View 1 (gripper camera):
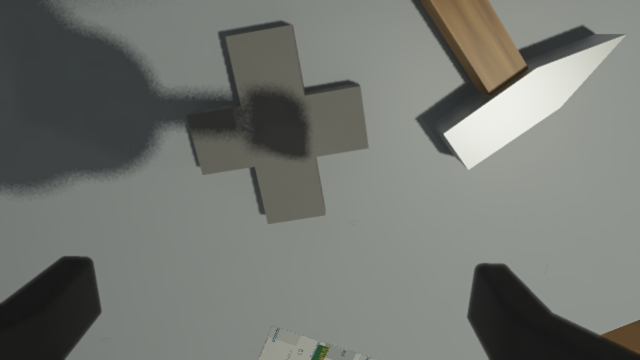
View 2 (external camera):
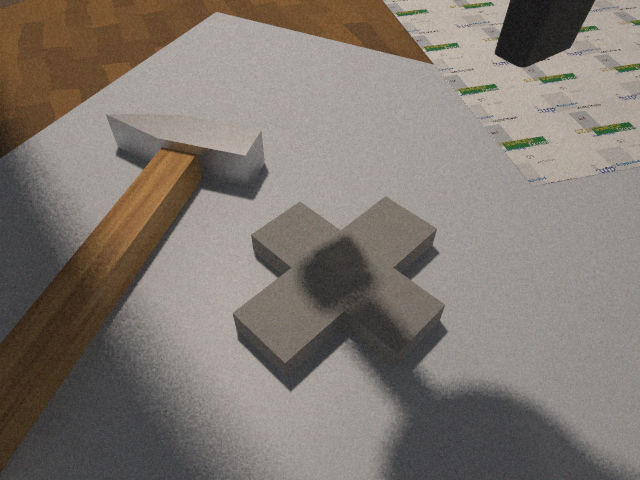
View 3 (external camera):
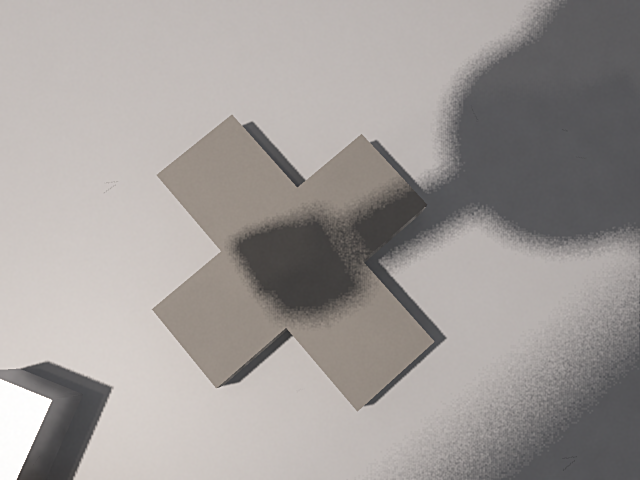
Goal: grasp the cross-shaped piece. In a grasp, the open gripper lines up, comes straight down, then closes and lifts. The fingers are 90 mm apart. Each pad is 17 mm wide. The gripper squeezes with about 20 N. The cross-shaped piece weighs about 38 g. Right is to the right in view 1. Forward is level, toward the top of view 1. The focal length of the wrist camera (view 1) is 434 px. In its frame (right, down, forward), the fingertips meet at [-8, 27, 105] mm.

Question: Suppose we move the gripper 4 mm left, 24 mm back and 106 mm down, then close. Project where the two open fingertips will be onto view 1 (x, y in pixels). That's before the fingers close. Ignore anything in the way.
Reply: [202, 207] and [385, 210]

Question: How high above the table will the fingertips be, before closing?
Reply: 8 mm

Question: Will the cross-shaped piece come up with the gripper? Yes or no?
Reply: Yes
